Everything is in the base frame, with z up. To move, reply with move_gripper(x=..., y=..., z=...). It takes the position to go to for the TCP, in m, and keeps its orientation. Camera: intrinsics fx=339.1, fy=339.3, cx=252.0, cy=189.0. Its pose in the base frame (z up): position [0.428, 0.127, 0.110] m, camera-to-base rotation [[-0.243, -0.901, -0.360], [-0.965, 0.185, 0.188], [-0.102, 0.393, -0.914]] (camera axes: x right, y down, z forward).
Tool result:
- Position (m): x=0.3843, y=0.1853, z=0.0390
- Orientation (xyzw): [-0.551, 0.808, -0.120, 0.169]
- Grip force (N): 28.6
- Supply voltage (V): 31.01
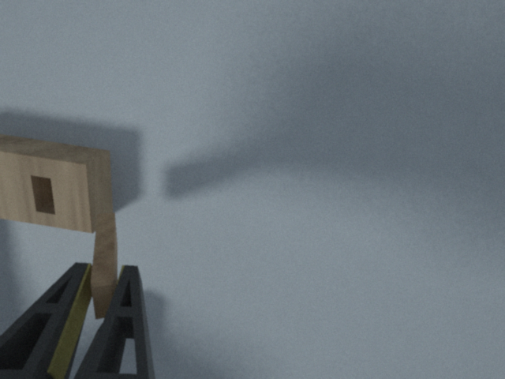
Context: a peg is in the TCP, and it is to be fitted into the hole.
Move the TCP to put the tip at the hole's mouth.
move_gripper(x=0.3991, y=0.2041, z=0.0369)
